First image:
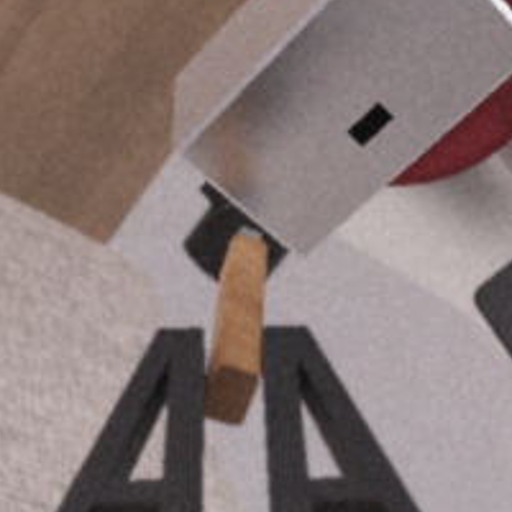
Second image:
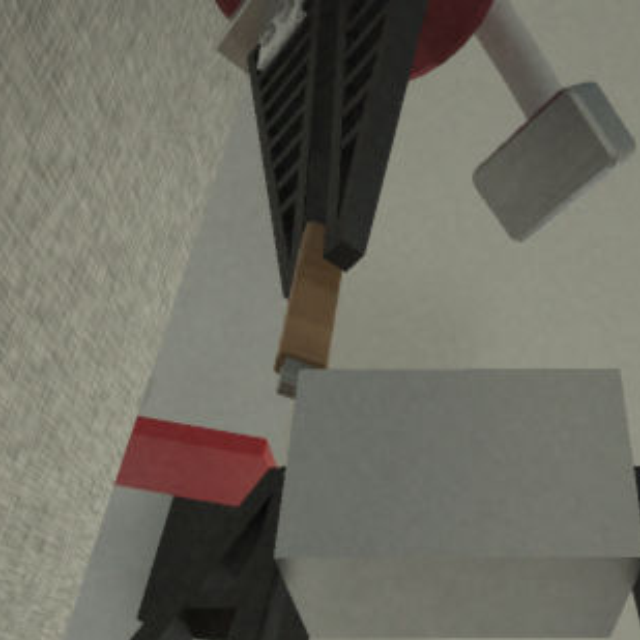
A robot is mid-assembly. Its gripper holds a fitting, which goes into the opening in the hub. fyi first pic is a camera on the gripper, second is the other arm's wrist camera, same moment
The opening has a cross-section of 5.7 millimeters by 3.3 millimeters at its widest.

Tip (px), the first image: (245, 245)
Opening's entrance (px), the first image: (370, 124)
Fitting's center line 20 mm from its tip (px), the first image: (238, 314)
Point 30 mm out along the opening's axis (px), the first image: (411, 235)
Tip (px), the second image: (296, 393)
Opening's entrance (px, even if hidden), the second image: (456, 404)
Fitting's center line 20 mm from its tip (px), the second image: (312, 305)
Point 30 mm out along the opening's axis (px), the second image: (457, 257)
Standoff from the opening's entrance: 2.7 mm
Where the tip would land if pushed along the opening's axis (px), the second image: (294, 407)
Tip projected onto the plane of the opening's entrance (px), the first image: (244, 236)
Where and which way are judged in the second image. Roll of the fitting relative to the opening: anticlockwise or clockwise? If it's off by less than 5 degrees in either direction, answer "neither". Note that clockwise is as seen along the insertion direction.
Anticlockwise
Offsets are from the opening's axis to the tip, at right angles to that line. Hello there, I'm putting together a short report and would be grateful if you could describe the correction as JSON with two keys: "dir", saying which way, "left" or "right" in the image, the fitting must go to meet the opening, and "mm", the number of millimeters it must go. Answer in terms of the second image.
{"dir": "right", "mm": 23.0}
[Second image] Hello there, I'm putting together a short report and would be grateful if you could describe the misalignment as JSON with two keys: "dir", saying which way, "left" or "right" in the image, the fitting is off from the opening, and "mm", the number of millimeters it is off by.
{"dir": "left", "mm": 23.0}
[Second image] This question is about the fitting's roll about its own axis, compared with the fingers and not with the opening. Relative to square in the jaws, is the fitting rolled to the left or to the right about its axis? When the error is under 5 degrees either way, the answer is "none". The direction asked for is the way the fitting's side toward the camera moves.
Left
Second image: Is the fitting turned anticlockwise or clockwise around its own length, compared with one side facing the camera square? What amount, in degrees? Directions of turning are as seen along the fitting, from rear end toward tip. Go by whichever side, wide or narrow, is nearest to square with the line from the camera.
9.5 degrees anticlockwise
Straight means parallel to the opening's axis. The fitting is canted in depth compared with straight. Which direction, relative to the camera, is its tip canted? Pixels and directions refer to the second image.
Toward the camera
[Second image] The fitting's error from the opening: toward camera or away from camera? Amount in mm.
Away from camera, 3.8 mm.
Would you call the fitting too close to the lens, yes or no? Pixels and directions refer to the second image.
No
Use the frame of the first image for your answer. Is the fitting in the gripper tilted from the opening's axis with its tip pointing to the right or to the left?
Right
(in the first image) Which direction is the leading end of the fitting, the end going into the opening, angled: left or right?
right
